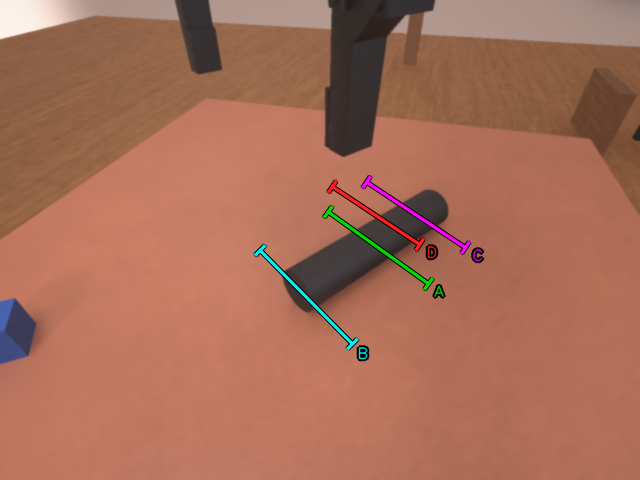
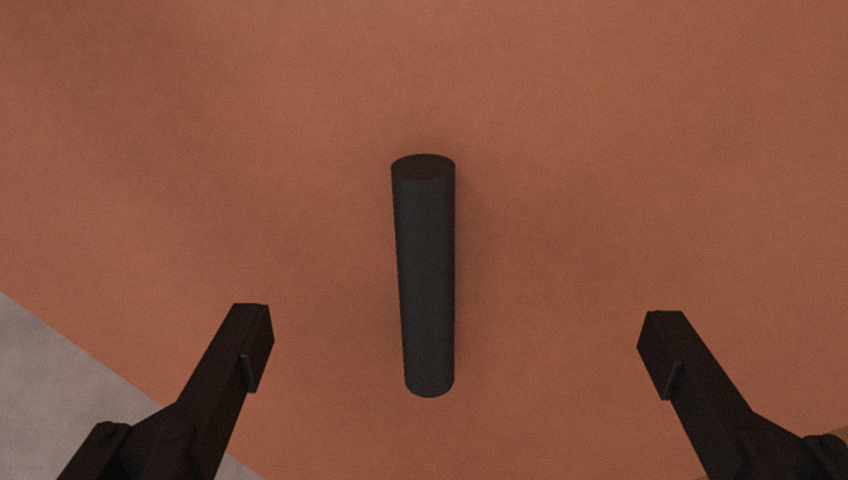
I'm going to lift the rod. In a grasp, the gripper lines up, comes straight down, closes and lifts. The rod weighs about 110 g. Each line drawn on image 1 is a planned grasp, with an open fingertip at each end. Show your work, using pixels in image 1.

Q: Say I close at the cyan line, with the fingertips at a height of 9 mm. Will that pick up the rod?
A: Open fingertips: [260, 250] and [352, 343]
Way in: clear.
The fingers overlap it by 24 mm from their tips.
Width at the pads: 32 mm
Once gripped, the pads press on it head-on.
Weight: about 110 g
Center of mass: [373, 243], 71 mm horizontally from the middle of where it's gripped
The pads can hold that.
Answer: Yes.
